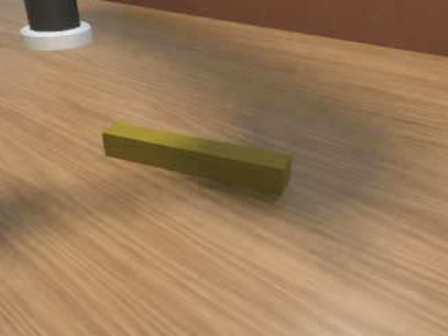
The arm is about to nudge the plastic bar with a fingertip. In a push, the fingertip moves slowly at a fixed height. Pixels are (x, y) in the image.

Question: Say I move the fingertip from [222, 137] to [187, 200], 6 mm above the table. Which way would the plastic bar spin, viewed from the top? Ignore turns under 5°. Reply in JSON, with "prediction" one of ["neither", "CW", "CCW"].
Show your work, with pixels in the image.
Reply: In the image, it goes mostly down.
The center of mass is at [192, 155].
The push's line passes right of the center of mass.
Pushing down, right of the center of mass, turns it clockwise.
Answer: {"prediction": "CW"}
